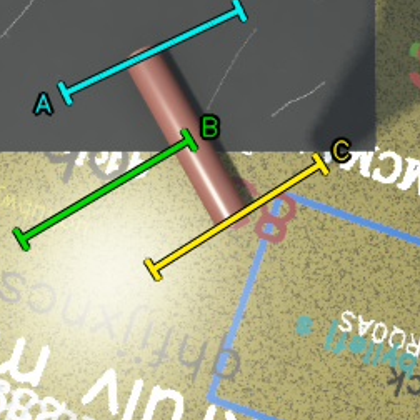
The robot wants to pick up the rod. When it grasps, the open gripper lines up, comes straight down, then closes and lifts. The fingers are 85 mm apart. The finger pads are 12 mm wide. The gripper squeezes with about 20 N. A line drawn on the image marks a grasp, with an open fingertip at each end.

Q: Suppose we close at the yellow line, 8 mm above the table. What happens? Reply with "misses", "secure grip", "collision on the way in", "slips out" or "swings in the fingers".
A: secure grip
